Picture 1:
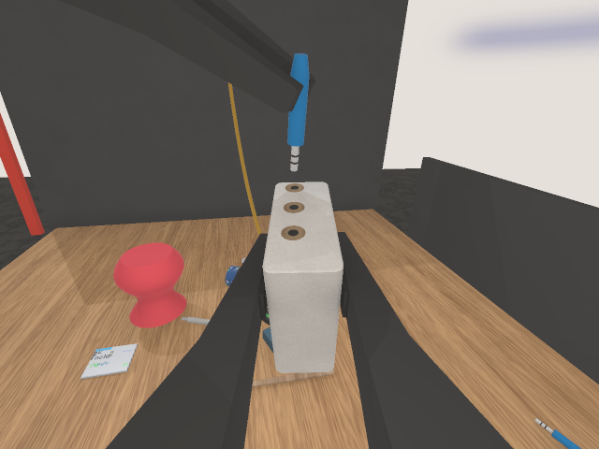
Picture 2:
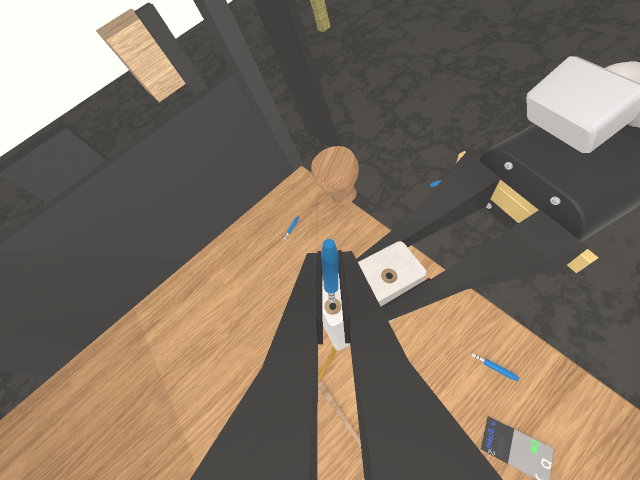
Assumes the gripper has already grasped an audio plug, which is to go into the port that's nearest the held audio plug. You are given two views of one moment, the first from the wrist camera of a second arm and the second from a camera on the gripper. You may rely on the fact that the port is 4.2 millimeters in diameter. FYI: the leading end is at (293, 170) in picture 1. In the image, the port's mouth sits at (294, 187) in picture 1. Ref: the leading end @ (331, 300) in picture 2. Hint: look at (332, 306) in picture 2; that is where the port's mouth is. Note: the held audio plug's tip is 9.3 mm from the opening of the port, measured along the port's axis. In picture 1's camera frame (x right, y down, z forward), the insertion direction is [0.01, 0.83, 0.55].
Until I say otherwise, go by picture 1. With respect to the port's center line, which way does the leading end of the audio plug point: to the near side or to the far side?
far side
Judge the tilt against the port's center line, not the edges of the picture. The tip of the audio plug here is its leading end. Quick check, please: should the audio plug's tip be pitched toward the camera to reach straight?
Yes
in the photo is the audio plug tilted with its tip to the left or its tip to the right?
left
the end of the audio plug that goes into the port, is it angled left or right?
left
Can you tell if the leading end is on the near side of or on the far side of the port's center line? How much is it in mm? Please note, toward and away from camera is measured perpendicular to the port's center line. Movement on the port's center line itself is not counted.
0.1 mm to the near side
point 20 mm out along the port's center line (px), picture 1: (293, 148)
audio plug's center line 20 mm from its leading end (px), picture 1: (296, 129)
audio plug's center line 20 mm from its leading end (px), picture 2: (330, 280)
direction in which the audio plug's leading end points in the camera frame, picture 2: [0.04, 0.65, 0.75]
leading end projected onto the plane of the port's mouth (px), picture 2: (333, 306)
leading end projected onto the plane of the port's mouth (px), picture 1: (294, 187)
